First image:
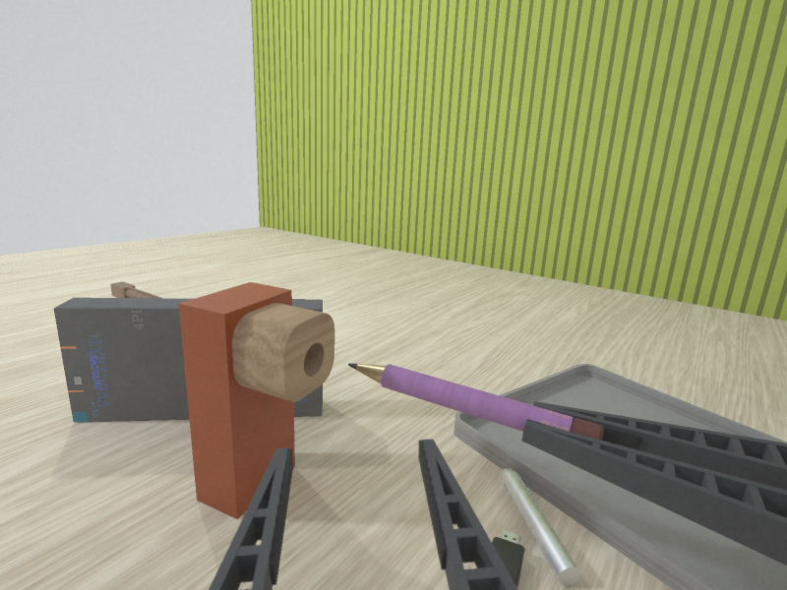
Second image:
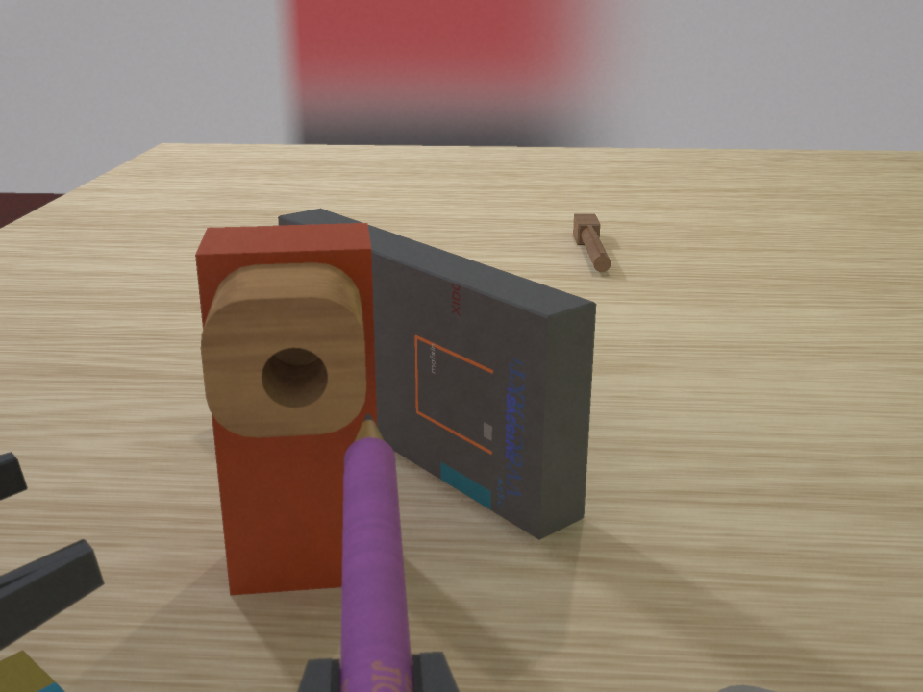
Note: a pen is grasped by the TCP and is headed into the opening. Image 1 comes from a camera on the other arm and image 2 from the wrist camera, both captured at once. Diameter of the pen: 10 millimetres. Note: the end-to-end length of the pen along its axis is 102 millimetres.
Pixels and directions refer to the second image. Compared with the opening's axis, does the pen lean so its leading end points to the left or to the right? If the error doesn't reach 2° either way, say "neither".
neither
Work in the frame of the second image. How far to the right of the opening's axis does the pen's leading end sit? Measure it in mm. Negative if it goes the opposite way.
16
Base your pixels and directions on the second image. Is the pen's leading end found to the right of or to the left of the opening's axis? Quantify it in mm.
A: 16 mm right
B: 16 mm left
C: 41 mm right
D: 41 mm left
A
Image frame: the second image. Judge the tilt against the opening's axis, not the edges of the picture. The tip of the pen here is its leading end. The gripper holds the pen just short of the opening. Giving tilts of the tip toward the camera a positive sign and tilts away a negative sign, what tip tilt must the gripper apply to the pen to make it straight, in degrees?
-2°
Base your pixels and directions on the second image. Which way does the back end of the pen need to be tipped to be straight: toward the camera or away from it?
The back end needs to be tipped toward the camera.
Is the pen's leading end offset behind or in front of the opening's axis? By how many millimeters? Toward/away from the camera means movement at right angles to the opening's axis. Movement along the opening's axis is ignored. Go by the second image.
Behind, 6 mm
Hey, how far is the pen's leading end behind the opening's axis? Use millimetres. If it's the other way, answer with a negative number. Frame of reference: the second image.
6
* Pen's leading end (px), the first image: (348, 364)
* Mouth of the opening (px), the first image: (314, 359)
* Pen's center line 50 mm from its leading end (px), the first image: (457, 397)
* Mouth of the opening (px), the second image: (294, 378)
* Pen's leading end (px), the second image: (368, 415)
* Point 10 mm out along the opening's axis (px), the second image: (293, 397)
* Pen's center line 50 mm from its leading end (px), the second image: (372, 554)
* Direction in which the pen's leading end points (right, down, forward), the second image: [-0.10, -0.39, 0.92]
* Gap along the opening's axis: 7 mm
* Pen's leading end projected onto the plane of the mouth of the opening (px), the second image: (367, 401)
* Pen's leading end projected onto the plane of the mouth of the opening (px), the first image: (334, 360)
